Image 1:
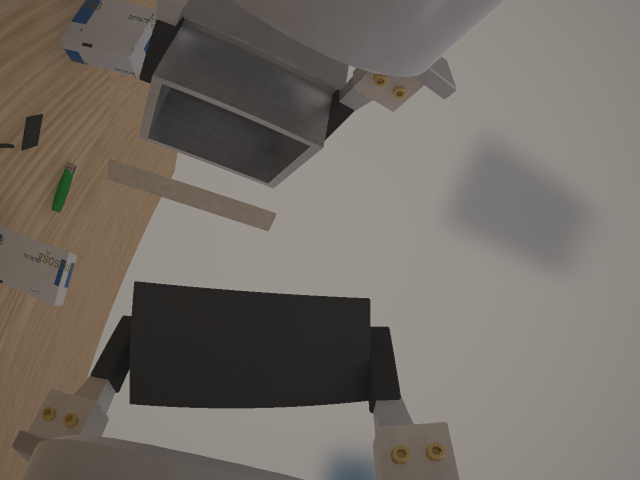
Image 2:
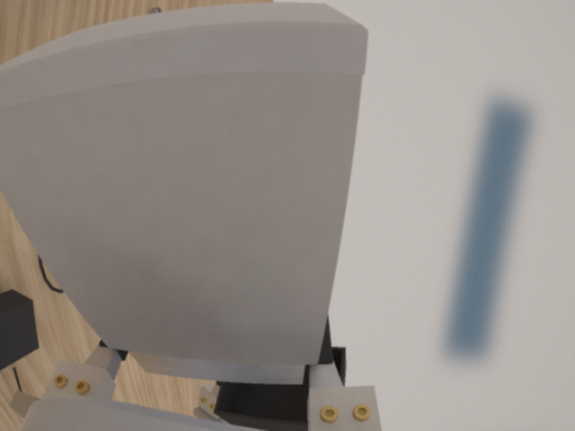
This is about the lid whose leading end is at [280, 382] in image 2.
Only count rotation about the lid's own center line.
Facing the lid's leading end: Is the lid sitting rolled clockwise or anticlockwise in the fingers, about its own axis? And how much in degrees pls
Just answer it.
23.6 degrees anticlockwise
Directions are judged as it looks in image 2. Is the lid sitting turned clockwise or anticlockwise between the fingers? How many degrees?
23.6 degrees anticlockwise
